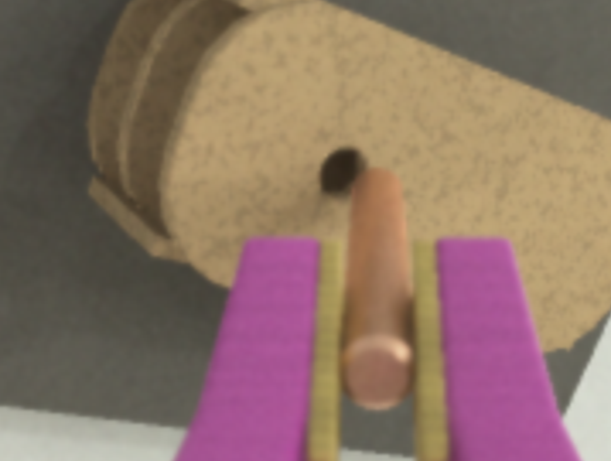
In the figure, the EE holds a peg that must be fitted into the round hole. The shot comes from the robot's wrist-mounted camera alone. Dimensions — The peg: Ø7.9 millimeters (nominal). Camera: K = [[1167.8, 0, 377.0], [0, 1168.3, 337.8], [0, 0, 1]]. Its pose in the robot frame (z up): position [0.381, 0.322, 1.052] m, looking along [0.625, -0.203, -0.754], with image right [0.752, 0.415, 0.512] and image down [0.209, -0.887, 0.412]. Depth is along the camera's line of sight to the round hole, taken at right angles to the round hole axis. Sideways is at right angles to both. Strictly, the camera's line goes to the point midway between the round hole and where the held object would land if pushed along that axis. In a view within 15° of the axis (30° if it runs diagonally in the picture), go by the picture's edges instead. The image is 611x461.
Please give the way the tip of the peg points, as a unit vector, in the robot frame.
[0.50, 0.14, -0.85]
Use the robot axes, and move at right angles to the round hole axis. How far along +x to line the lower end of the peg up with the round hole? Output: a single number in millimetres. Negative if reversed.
-3.9
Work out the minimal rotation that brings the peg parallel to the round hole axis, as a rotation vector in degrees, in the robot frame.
[-8, 30, 0]
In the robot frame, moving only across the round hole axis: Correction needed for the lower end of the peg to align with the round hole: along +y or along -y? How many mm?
0.0 mm
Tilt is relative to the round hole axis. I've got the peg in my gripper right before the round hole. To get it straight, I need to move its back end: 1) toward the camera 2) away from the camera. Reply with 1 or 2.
2
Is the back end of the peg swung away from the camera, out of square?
No
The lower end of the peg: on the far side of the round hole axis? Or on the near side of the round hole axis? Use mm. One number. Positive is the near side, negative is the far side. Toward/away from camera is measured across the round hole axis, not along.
-3.8
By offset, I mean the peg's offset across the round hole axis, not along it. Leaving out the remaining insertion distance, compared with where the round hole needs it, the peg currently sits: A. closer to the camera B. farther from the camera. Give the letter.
B
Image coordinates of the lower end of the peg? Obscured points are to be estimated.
(377,191)
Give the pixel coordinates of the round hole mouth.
(343,174)
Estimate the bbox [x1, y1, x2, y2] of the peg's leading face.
[358, 172, 396, 209]
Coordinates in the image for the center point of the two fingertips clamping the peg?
(377,291)
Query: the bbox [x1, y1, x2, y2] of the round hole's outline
[320, 149, 366, 199]
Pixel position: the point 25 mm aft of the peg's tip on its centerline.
(377,237)
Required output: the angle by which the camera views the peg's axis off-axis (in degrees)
14°
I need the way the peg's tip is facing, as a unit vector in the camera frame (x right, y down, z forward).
[0.00, -0.37, 0.93]
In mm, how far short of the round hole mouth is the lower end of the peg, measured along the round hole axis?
4.5 mm
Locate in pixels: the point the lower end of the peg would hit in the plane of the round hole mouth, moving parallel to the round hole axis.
(362,182)
